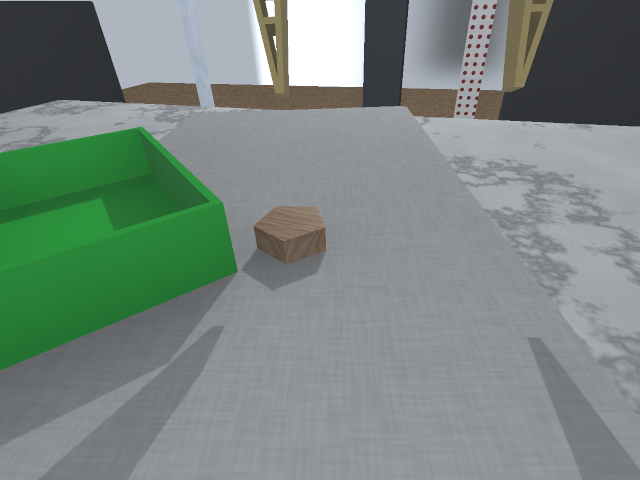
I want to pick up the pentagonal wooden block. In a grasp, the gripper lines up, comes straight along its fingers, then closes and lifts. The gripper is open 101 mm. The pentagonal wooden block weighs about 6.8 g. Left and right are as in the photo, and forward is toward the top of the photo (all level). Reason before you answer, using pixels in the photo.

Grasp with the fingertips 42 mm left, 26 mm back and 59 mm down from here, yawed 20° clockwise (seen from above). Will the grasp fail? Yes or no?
Open fingertips: (227, 215) and (411, 254)
Their height above the table: 9 mm
Way in: clear.
The fingers overlap it by 7 mm from their tips.
Width at the pads: 33 mm
Once gripped, the pads press on it head-on.
Weight: about 6.8 g
Center of mass: (292, 232)
The pads can hold that.
Answer: No
